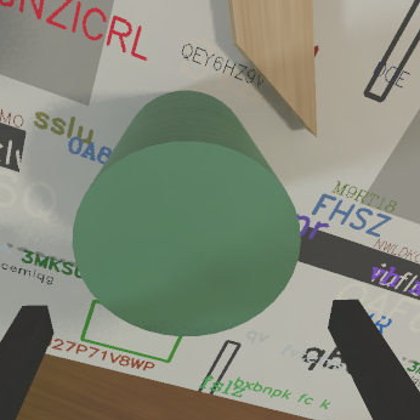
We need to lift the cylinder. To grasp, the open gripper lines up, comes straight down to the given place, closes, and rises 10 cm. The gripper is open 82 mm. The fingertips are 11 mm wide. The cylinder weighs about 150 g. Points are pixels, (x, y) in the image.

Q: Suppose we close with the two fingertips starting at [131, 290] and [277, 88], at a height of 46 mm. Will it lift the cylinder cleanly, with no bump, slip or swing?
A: Yes
